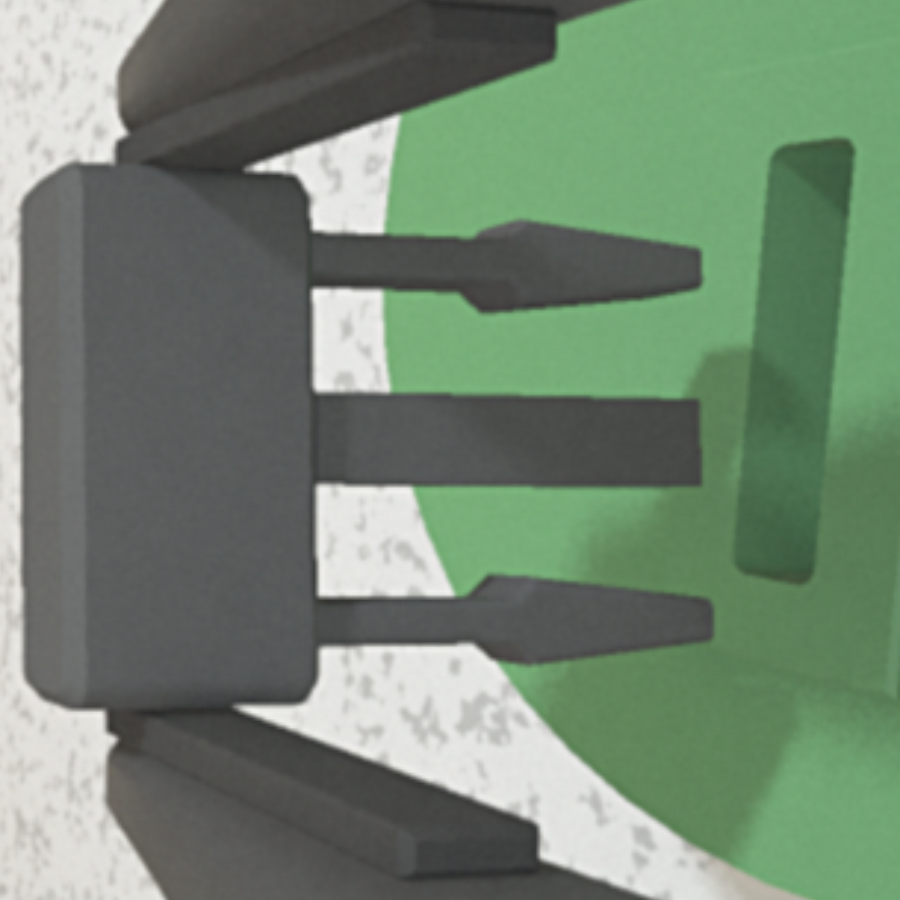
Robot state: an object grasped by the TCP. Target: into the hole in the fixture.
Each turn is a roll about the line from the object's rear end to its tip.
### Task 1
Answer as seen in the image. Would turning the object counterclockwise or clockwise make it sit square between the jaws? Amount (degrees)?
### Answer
4° clockwise
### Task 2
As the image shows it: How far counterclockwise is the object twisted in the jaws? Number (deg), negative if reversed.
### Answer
4
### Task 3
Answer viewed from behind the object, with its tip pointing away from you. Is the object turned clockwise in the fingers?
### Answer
No
